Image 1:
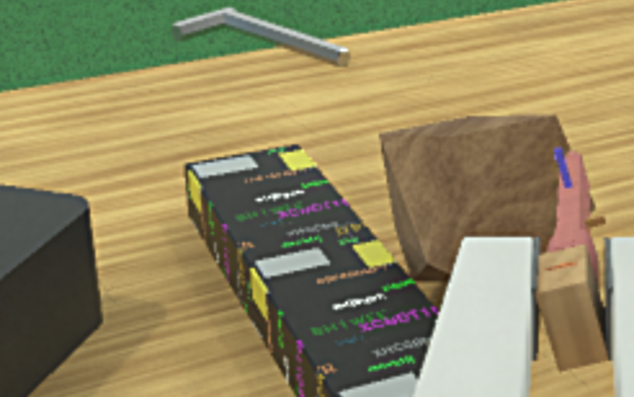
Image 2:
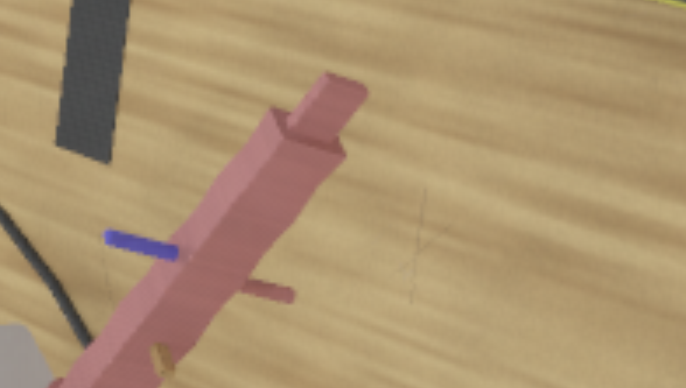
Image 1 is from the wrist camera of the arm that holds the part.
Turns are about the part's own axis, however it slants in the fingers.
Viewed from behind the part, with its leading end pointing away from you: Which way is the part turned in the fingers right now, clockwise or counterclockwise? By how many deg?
counterclockwise, 15°
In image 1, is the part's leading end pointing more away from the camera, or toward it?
away
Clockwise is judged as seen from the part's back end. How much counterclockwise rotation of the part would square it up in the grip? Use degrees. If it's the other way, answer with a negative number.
-15
